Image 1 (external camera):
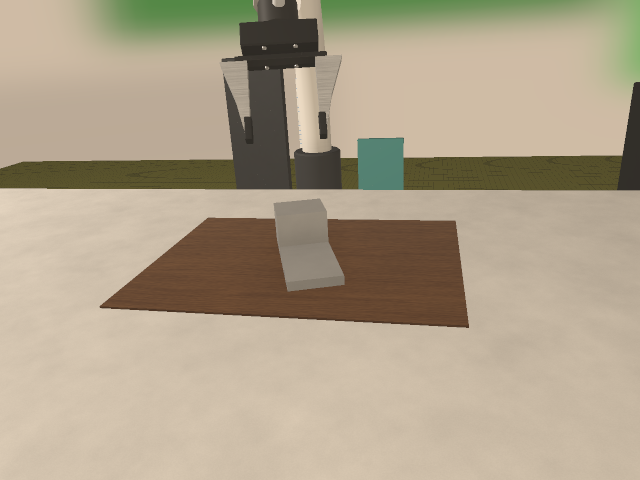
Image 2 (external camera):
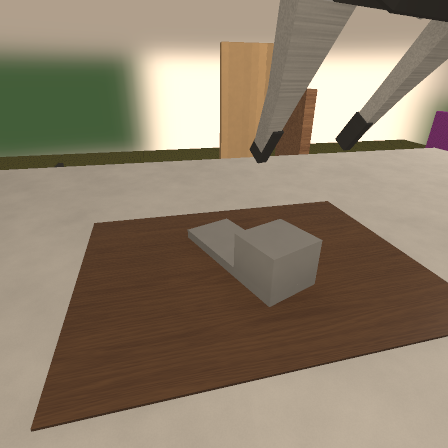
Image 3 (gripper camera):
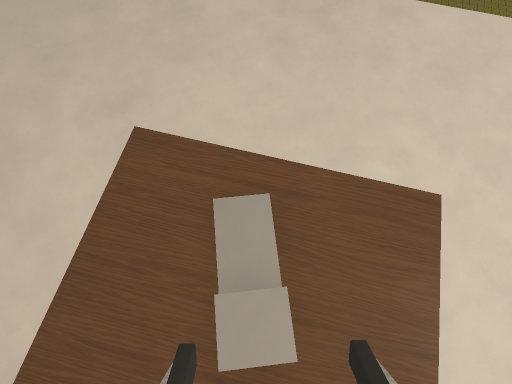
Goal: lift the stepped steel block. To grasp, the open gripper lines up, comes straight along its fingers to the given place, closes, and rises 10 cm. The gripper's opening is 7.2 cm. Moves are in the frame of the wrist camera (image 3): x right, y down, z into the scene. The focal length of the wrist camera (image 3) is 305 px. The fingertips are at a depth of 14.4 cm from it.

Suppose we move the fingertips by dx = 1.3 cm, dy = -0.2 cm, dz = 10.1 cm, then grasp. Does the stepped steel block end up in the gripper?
No.

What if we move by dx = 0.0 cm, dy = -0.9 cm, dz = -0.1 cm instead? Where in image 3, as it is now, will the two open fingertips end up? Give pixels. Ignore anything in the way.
(196, 337) and (349, 333)

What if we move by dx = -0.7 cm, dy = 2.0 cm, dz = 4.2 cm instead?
(197, 351) and (316, 348)

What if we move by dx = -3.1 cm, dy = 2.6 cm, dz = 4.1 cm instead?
(159, 360) and (278, 357)

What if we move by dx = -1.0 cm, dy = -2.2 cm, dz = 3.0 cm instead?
(188, 288) and (315, 285)

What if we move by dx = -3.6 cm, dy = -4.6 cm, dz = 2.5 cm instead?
(139, 247) and (270, 245)

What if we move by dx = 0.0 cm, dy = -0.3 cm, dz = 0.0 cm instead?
(196, 347) and (349, 344)

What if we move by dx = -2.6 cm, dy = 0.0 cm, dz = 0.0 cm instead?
(141, 354) and (295, 351)

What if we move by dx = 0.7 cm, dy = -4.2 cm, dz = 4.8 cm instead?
(222, 246) and (337, 245)
